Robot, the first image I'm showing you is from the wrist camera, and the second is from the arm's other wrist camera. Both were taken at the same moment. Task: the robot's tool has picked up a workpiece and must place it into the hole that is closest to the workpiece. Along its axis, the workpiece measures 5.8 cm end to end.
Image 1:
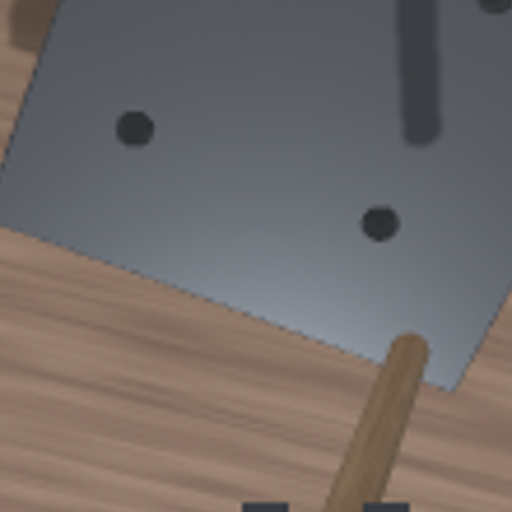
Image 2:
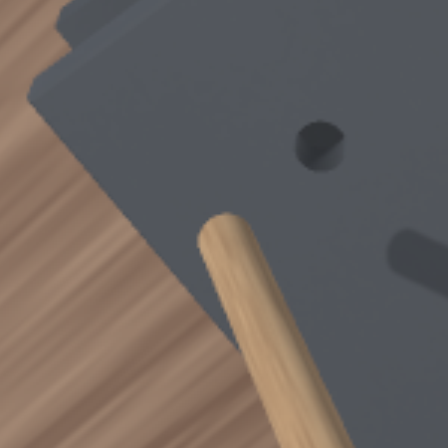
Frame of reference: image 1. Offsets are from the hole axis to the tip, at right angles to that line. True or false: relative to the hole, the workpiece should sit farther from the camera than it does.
False

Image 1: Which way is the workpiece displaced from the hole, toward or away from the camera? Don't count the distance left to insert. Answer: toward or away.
away

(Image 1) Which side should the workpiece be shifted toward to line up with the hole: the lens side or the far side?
the lens side

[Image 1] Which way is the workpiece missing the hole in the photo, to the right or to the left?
It's missing it to the right.

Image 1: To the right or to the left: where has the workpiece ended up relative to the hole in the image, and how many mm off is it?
To the right, 1.8 mm

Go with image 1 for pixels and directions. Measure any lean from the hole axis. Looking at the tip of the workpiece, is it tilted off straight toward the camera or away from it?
Away

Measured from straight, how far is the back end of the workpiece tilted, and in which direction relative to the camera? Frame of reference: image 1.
11.8°, toward the camera

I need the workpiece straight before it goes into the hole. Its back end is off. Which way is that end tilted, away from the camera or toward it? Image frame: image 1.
Toward the camera.

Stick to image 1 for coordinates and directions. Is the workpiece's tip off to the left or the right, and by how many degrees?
The right, 8.2°

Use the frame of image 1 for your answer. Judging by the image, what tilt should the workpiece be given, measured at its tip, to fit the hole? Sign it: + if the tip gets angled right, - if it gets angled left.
-8.2°
